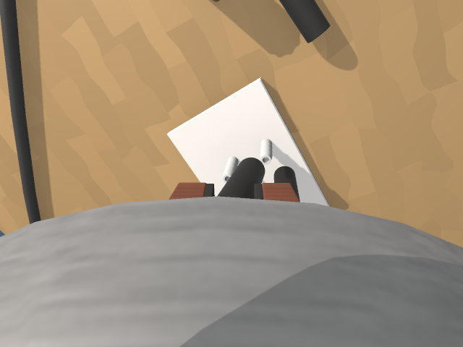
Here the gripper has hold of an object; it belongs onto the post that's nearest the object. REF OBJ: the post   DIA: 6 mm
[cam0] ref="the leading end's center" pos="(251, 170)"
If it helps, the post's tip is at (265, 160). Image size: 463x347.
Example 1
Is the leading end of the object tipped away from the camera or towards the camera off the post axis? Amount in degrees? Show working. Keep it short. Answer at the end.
If it were straight, the object would be seen about 25° from end-on
It's seen about 19° from end-on
Its tail end leans 25 - 19 = 6° towards the camera, so its leading end points away from the camera
Final answer: away, 6°
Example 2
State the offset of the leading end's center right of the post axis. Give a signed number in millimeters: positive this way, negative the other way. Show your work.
Leading end at (251, 170), post at (265, 160)
Gap along the axis ≈ 12.8 mm
Pushed straight on, it lands at (253, 158)
Its miss has a component of 13.0 px left
Scale that way ≈ 2.21 px/mm
Offset = 13.0 / 2.21 = 5.9 mm
Final answer: -5.9
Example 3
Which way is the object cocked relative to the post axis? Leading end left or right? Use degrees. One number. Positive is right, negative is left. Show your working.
Leading end at (251, 170)
20 mm back along its center line: (242, 187)
If it were straight, that would be at (248, 194)
The difference has a component of 5.8 px left
At about 2.84 px/mm, that's 5.8 / 2.84 = 2.0 mm
Its tail end leans asin(2.0 / 20) = 6° that way, so its leading end points right
Final answer: 6
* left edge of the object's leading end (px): (237, 168)
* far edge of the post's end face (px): (265, 164)
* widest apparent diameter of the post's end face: 10 px
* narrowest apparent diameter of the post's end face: 9 px
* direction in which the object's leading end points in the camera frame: [0.20, -0.30, 0.93]
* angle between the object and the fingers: 17°
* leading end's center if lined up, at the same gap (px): (265, 171)
